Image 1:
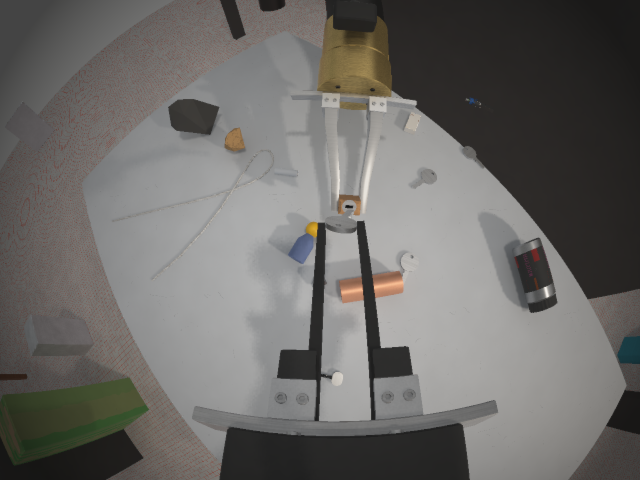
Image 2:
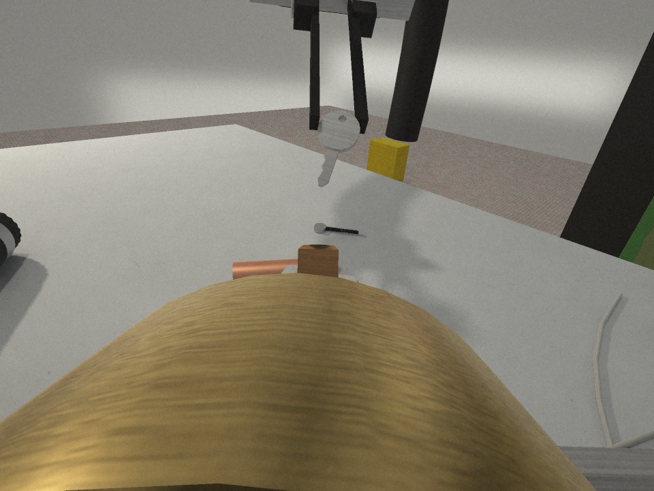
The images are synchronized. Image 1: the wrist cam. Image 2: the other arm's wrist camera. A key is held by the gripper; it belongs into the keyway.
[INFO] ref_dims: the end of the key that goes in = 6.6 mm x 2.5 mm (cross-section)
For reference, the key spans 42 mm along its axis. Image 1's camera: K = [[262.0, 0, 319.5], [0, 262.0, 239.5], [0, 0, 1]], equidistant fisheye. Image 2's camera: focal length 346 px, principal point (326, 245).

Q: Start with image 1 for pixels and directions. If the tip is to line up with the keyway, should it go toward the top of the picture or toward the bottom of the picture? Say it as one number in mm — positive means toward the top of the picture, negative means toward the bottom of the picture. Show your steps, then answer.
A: Tip at (351, 211), keyway at (349, 206)
Gap along the axis ≈ 29.9 mm
Pushed straight in, it lands at (350, 203)
Its miss has a component of 3.8 px toward the top of the picture
Scale that way ≈ 1.11 px/mm
Offset = 3.8 / 1.11 = 3.4 mm
Answer: -3.4
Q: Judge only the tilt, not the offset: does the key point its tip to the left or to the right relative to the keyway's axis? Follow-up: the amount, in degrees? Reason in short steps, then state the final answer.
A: Tip at (351, 211)
30 mm back along its center line: (341, 223)
If it were straight, that would be at (354, 222)
The difference has a component of 12.6 px to the left
At about 1.5 px/mm, that's 12.6 / 1.5 = 8.4 mm
Its rear end leans asin(8.4 / 30) = 16° that way, so its tip points to the right
Answer: 16° right
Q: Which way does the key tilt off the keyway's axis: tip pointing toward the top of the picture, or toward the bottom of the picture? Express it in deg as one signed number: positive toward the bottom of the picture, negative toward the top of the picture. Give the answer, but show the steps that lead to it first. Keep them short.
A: Tip at (351, 211)
30 mm back along its center line: (341, 223)
If it were straight, that would be at (354, 222)
The difference has a component of 2.6 px toward the bottom of the picture
At about 1.45 px/mm, that's 2.6 / 1.45 = 1.8 mm
Its rear end leans asin(1.8 / 30) = 3° that way, so its tip points toward the top of the picture
Answer: -3
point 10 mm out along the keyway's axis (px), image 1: (349, 209)
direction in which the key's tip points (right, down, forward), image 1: [0.34, -0.38, 0.86]
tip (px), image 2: (320, 185)
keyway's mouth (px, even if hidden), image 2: (319, 245)
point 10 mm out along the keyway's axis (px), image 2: (320, 226)
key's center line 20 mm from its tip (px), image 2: (332, 150)
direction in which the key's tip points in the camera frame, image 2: [-0.30, 0.94, -0.18]
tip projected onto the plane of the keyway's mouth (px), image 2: (318, 245)
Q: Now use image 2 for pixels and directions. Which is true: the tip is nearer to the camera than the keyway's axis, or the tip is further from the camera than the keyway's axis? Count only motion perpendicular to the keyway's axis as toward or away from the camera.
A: nearer
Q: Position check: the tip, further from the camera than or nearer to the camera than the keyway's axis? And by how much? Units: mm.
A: 3.4 mm nearer
